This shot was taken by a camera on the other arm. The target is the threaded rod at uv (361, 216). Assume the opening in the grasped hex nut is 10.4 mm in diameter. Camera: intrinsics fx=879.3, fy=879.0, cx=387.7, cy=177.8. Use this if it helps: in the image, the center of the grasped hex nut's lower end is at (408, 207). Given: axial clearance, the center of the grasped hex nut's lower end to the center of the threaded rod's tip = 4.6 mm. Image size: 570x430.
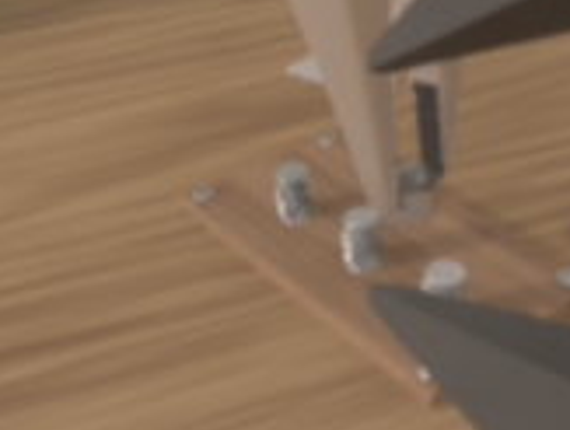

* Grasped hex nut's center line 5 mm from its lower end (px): (407, 191)
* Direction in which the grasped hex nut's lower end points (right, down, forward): [0.11, 0.87, 0.49]
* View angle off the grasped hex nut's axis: 59 degrees
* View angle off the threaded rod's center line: 55 degrees
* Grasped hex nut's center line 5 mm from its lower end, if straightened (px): (408, 191)
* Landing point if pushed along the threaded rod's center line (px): (409, 221)

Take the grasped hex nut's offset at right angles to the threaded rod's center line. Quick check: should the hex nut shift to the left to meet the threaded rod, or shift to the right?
It should shift to the left.

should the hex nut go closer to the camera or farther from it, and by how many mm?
farther from the camera, 3.5 mm

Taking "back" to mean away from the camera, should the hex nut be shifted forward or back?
back

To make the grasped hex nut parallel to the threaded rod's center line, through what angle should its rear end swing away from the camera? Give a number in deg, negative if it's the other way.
-3
